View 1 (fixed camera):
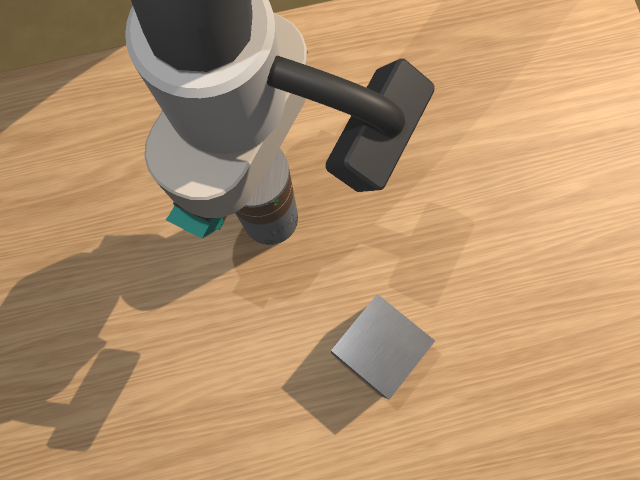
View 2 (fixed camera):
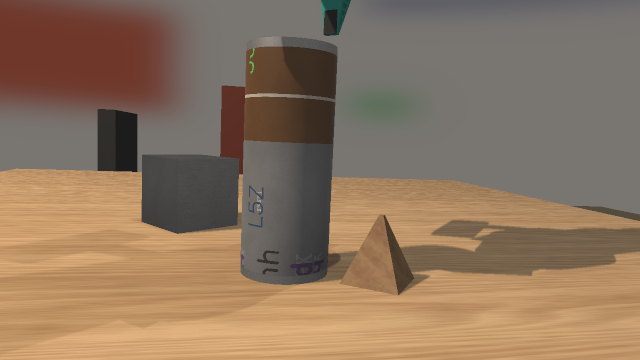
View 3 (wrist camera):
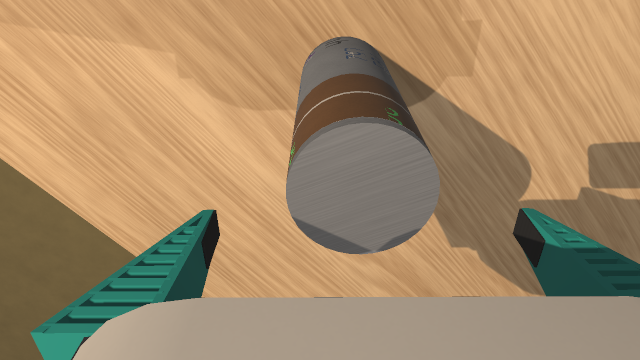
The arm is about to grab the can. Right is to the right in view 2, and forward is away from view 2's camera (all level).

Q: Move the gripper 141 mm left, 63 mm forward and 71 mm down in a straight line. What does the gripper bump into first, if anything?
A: Nothing
